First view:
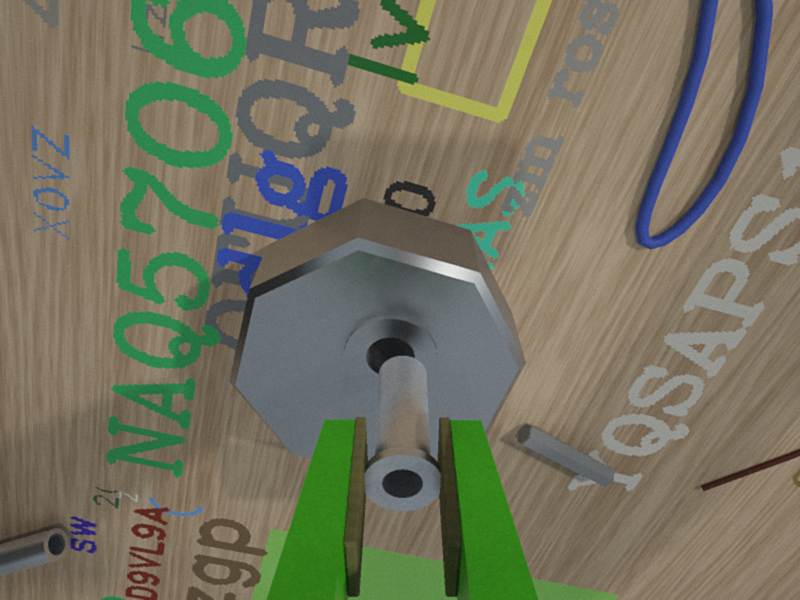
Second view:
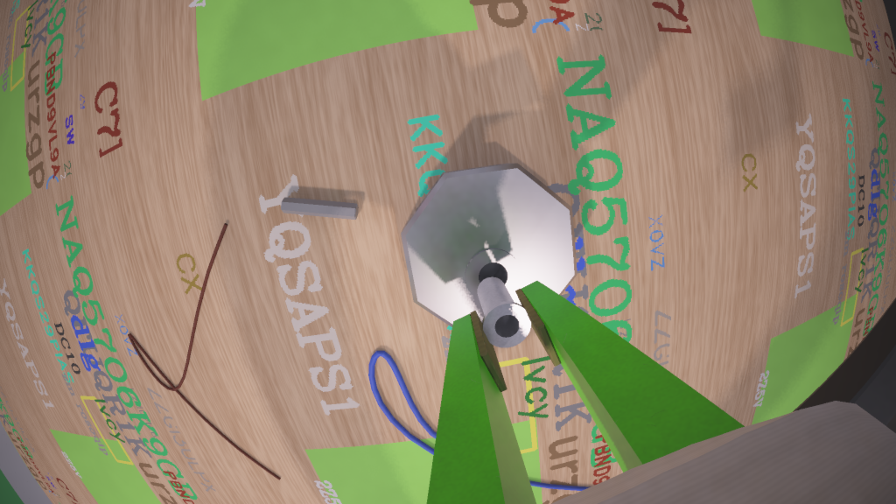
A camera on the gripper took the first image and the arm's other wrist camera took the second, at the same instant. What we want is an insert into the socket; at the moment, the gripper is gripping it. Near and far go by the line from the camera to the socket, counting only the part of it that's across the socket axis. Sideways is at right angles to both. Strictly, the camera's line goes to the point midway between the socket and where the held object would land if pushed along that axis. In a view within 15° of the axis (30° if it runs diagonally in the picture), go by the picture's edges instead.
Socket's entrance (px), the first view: [390, 357]
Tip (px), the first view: [402, 375]
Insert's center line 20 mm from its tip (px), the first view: [402, 436]
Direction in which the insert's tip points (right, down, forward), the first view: [0.00, -0.51, 0.86]
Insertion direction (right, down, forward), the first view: [0.01, -0.53, 0.85]
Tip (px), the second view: [491, 290]
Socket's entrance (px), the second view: [493, 276]
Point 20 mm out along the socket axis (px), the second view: [501, 292]
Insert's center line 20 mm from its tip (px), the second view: [500, 310]
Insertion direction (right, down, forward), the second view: [-0.04, -0.22, 0.97]
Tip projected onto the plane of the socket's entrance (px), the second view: [488, 283]
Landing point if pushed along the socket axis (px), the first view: [402, 351]
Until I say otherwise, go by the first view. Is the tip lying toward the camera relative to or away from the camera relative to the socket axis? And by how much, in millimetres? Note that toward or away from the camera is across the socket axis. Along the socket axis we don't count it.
Toward, 2 mm
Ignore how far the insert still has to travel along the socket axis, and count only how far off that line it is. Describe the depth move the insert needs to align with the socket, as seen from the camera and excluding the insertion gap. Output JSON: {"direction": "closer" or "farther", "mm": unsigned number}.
{"direction": "farther", "mm": 2}
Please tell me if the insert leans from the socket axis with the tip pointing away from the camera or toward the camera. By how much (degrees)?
Away, 1°
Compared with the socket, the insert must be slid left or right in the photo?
Left
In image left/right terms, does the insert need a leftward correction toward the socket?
Yes
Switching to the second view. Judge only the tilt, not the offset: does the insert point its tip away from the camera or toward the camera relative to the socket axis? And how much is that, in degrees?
Toward, 1°
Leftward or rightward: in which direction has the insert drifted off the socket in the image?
Leftward
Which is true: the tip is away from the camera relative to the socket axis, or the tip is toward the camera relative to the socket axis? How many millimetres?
Away, 2 mm
